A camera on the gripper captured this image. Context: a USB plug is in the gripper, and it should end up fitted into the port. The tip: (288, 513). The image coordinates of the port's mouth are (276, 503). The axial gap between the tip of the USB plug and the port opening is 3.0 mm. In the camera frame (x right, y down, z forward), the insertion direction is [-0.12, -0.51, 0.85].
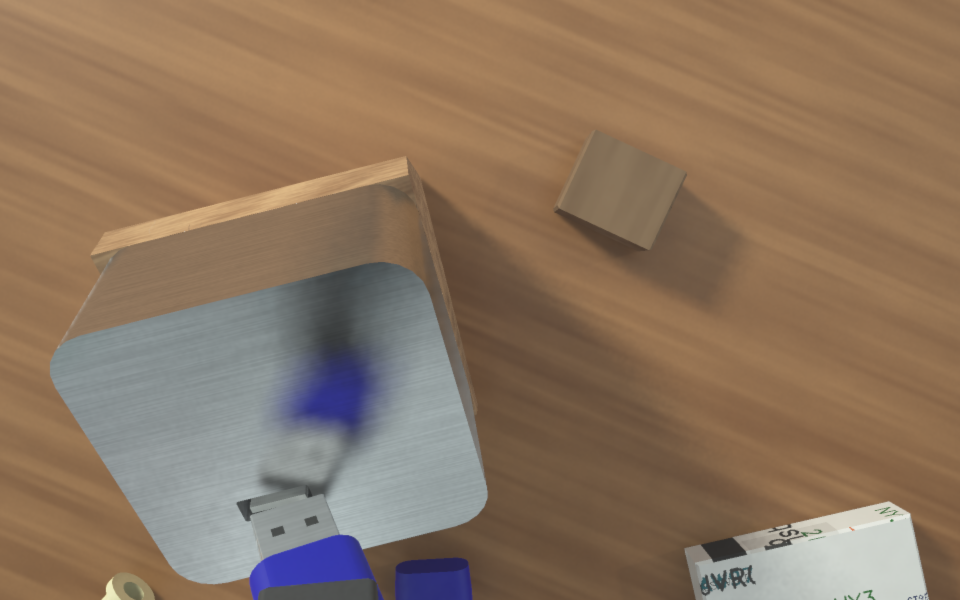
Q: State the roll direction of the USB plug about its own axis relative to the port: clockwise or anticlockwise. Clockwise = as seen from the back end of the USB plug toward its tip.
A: Clockwise

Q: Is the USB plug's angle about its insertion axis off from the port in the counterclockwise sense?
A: No.

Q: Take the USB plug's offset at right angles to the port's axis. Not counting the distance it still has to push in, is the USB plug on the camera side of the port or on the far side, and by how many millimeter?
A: On the camera side, 1 mm.

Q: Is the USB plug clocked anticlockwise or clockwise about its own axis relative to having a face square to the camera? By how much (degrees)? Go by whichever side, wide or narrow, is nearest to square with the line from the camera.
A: 7 deg clockwise

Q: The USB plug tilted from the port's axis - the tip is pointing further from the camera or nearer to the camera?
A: Further

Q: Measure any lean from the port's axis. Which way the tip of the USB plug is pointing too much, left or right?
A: It points too much to the left.
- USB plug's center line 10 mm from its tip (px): (302, 555)
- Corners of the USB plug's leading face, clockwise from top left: (249, 514), (323, 492), (326, 513), (253, 535)
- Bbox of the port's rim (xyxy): [235, 484, 316, 522]
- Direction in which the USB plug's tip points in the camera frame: [-0.41, -0.42, 0.81]
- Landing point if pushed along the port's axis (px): (290, 500)
